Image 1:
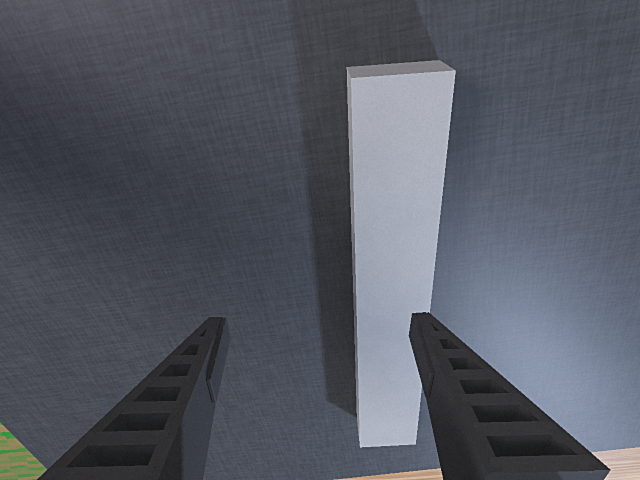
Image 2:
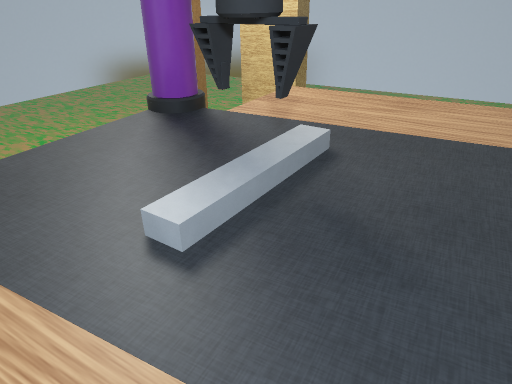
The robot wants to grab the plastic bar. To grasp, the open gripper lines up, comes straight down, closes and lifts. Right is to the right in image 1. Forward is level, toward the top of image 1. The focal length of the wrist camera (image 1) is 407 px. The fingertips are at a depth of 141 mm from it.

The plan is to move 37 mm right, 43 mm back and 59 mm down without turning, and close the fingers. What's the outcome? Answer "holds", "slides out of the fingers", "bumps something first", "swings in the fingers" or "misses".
holds

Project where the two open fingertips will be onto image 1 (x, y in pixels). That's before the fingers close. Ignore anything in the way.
[328, 304] and [448, 302]

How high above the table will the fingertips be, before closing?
9 mm

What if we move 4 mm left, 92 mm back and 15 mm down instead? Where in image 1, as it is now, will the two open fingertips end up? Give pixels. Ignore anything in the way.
[247, 438] and [373, 435]

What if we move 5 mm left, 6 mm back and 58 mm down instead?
[240, 249] and [372, 247]
